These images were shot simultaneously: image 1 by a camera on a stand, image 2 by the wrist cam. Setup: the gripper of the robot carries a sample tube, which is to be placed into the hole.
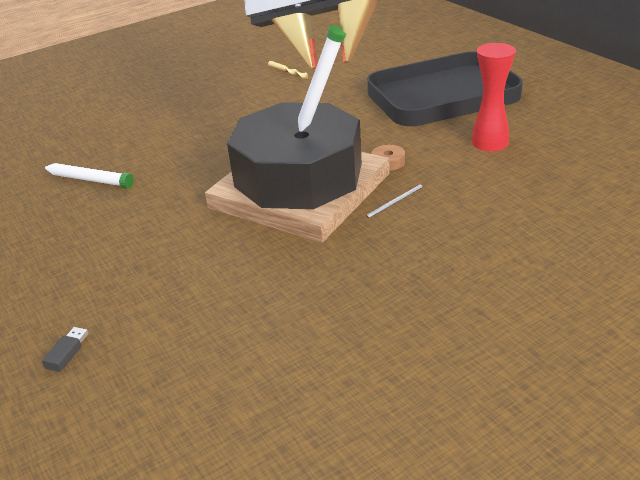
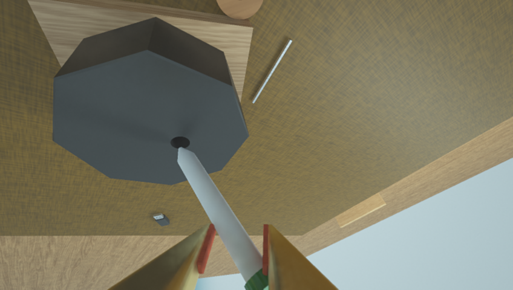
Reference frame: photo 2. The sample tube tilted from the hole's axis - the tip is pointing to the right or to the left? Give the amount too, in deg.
Left, 21°
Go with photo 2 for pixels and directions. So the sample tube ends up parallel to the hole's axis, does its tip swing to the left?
No
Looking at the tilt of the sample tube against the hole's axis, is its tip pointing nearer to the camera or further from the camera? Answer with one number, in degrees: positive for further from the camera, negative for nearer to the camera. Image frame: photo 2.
+9
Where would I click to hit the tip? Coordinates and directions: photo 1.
(300, 130)
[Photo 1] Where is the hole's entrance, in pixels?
(301, 134)
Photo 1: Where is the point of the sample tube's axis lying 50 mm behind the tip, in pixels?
(318, 83)
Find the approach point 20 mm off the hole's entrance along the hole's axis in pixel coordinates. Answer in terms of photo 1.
(299, 114)
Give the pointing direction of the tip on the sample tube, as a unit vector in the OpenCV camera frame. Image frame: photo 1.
[-0.31, 0.71, 0.63]
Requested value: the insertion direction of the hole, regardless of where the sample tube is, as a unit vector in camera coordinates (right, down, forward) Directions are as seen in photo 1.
[0.07, 0.81, 0.59]
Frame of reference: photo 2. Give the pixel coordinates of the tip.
(180, 148)
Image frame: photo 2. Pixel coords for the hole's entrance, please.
(180, 142)
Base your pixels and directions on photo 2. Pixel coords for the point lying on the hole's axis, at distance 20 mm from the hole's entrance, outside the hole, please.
(179, 165)
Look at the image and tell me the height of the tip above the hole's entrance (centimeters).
0.49 cm
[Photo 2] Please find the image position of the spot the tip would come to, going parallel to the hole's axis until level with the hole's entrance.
(180, 143)
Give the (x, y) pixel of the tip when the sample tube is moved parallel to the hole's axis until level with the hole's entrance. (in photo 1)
(301, 135)
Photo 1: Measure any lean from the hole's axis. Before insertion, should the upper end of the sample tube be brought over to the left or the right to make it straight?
left
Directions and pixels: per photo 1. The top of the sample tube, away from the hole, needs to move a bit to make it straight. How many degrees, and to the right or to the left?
22° to the left
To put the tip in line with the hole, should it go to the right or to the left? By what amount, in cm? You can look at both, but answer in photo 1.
Right, 0.05 cm
